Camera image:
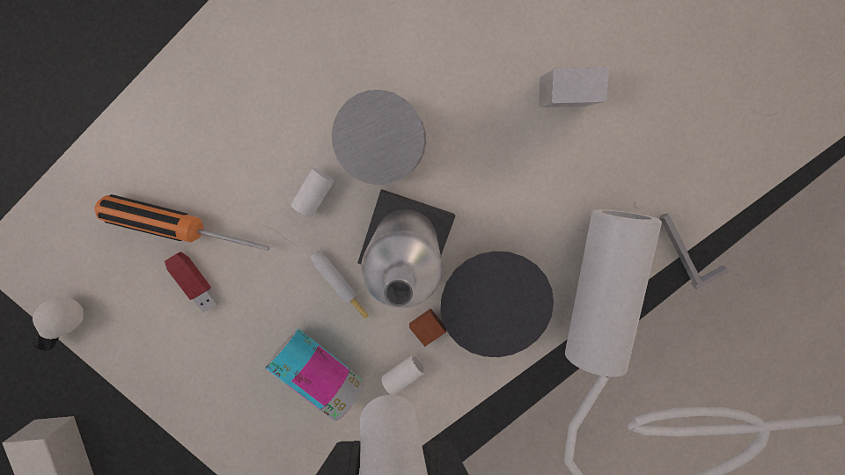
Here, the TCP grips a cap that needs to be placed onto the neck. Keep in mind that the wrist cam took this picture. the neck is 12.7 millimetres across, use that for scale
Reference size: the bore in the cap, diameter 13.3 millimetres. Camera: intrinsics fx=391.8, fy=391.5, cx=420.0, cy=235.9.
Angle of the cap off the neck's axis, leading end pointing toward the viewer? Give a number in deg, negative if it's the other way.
0
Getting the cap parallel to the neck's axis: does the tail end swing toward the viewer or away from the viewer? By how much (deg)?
0°
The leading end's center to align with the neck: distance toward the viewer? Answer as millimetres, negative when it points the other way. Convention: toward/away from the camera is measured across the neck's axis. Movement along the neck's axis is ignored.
+14.6
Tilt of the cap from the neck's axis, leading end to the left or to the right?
Left
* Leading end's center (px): x=387, y=418
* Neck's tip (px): x=398, y=293
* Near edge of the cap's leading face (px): x=391, y=394
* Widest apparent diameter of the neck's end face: 30 px
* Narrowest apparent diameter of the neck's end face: 28 px
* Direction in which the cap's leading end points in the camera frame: [-0.15, -0.25, 0.96]
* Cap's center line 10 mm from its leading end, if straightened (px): x=385, y=443
